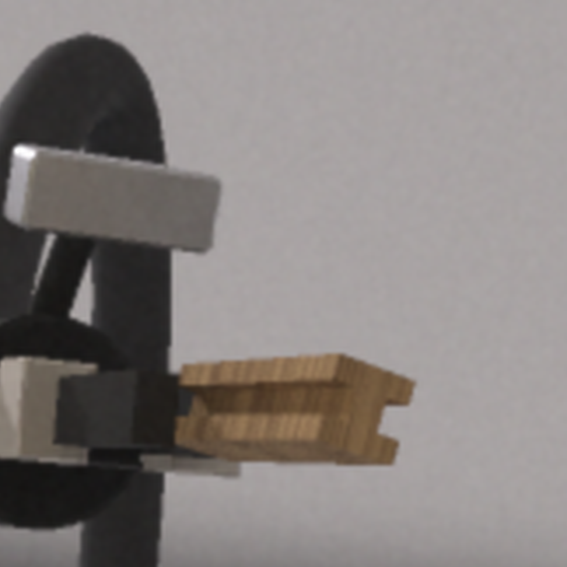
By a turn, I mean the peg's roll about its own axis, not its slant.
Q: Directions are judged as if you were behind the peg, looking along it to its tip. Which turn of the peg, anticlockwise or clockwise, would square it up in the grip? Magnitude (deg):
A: 12° clockwise
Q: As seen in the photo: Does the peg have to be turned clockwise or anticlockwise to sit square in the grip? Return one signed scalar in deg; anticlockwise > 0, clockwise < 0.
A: 12
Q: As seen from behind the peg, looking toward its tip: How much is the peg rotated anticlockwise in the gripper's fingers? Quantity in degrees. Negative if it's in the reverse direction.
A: 12
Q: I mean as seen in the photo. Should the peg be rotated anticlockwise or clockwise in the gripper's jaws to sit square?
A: Anticlockwise
